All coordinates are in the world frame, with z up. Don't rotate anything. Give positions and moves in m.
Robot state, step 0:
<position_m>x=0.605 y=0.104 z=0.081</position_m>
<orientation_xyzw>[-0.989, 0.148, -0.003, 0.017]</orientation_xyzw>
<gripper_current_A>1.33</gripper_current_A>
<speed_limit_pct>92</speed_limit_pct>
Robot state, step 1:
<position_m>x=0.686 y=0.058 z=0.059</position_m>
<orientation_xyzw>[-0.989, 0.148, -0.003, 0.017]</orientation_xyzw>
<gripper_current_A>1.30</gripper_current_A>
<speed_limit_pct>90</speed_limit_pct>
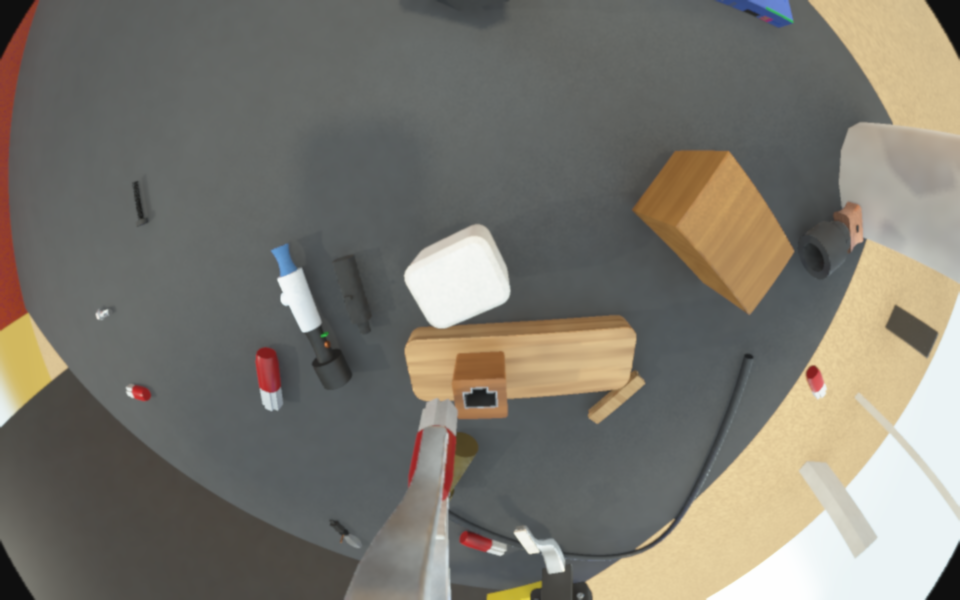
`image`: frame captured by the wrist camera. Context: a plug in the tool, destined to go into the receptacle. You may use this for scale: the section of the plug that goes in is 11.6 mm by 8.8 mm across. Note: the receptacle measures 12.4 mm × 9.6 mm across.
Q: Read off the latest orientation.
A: [-0.989, 0.148, -0.003, 0.017]

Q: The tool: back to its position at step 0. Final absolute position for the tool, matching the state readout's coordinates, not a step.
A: x=0.605 y=0.104 z=0.081
